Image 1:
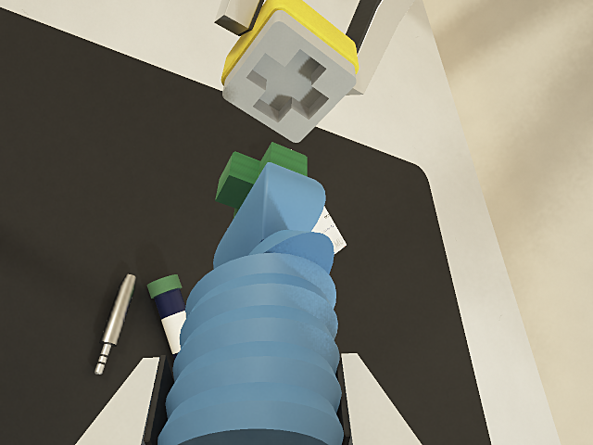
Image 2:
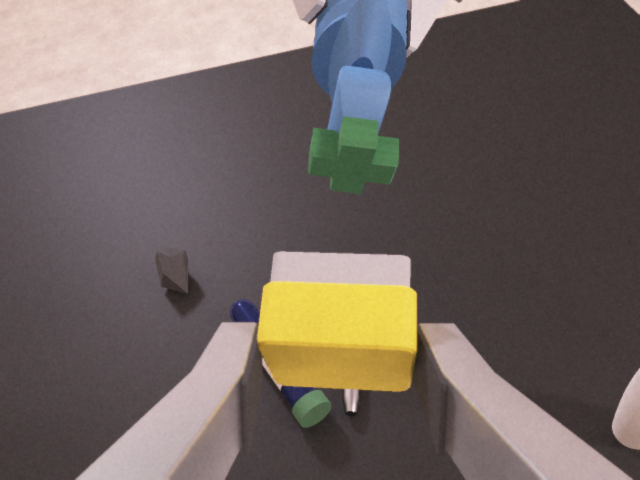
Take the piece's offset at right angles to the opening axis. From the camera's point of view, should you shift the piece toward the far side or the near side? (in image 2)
The near side
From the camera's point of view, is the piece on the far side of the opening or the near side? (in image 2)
The far side
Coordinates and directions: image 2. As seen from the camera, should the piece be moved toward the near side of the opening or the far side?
near
